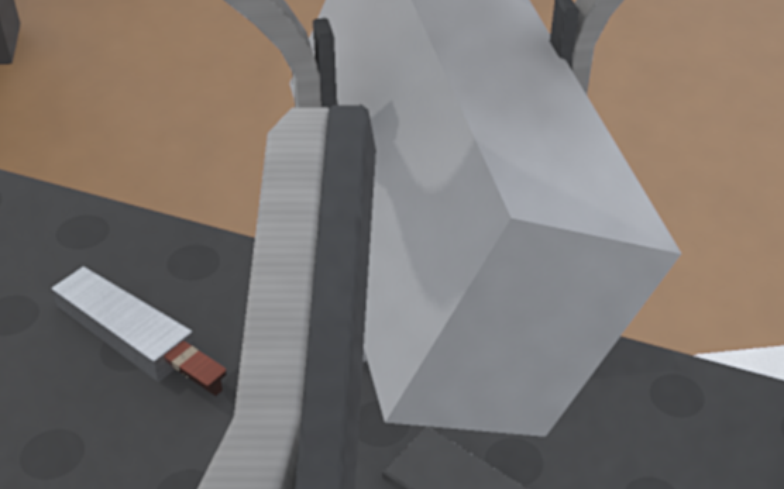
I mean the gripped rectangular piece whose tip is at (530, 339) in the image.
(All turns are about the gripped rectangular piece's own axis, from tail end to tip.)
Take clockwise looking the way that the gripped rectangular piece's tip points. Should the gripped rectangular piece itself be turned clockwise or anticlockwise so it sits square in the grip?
Clockwise

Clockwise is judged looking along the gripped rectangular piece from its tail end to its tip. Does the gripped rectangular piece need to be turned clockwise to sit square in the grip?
Yes

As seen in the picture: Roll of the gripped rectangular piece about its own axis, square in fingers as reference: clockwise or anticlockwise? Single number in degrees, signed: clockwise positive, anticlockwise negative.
+24

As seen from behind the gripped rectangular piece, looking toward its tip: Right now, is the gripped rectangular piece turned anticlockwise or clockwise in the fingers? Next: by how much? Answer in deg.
Anticlockwise, 24 degrees
